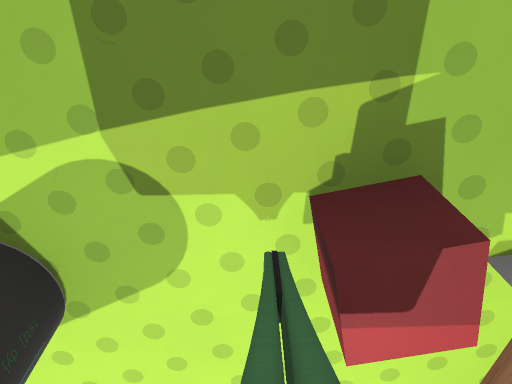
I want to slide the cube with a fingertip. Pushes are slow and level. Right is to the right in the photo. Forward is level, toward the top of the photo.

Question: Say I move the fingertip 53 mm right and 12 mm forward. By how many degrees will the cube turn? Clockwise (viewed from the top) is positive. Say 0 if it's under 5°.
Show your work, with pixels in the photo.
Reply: The push goes from (274, 265) to (400, 239).
In the photo, it goes mostly right.
The center of mass is at (385, 264). Projected to the push's height, it's at (388, 269).
The push's line passes above the center of mass.
Pushing right, above the center of mass, turns it clockwise.
Answer: 25

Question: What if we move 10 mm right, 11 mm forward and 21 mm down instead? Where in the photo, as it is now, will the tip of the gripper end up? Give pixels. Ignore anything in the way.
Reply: (292, 217)

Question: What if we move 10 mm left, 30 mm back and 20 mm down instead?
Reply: (250, 286)

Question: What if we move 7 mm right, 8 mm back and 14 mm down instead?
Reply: (286, 258)
